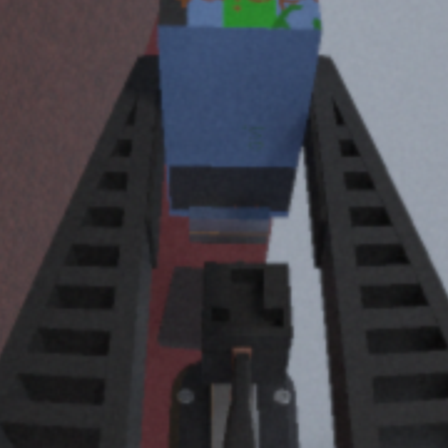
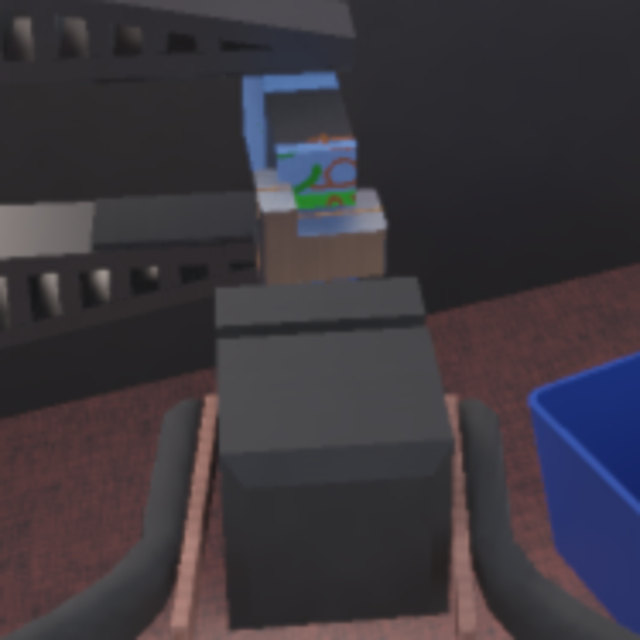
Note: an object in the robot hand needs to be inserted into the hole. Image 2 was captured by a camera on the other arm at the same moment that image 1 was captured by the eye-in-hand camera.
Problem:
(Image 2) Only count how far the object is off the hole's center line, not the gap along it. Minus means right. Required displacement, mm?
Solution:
2.2 mm
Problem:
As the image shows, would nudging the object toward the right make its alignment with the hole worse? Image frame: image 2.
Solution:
Yes
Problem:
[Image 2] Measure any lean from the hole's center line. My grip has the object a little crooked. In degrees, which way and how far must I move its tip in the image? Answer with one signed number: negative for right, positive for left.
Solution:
3°
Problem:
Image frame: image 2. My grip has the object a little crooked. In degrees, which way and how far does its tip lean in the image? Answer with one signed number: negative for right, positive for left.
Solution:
-3°
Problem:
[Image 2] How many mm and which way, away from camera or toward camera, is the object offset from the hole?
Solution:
4.8 mm away from the camera.
